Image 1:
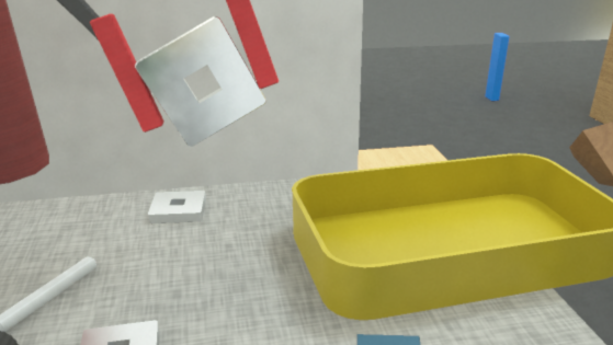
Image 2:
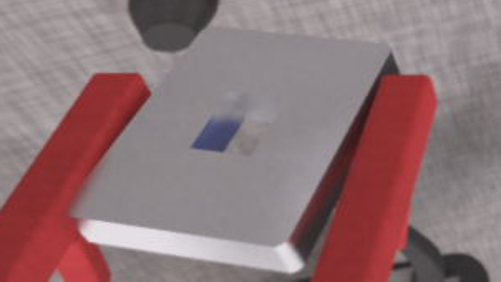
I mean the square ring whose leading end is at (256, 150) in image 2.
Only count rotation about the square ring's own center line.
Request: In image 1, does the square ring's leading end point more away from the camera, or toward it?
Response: Toward
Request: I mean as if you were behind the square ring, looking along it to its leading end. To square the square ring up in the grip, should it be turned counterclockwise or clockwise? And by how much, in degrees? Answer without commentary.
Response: Counterclockwise, 9.3°
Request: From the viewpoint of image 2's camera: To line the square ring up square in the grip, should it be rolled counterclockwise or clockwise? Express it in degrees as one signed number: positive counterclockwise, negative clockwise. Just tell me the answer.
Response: 9.3
